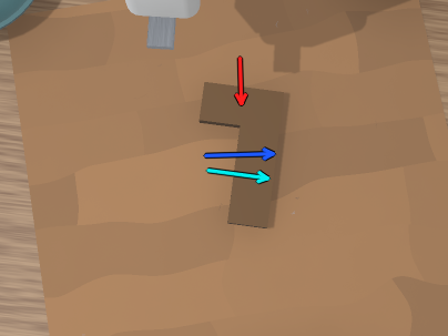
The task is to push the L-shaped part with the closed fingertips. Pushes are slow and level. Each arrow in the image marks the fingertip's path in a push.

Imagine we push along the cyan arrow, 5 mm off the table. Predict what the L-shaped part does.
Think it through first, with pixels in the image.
The push goes from (208, 170) to (267, 178).
In the image, it goes mostly right.
The center of mass is at (247, 145).
The push's line passes below the center of mass.
Pushing right, below the center of mass, turns it counterclockwise.
Answer: It slides, and turns counterclockwise by about 35° (seen from above).
